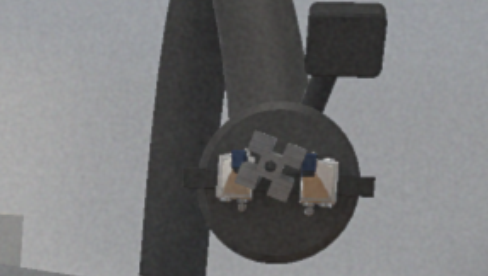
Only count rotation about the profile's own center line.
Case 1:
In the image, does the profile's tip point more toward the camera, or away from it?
Toward
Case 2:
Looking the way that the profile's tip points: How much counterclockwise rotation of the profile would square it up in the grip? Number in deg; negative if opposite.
-18
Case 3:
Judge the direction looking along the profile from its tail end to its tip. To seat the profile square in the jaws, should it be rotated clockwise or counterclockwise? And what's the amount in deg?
Clockwise, 18°
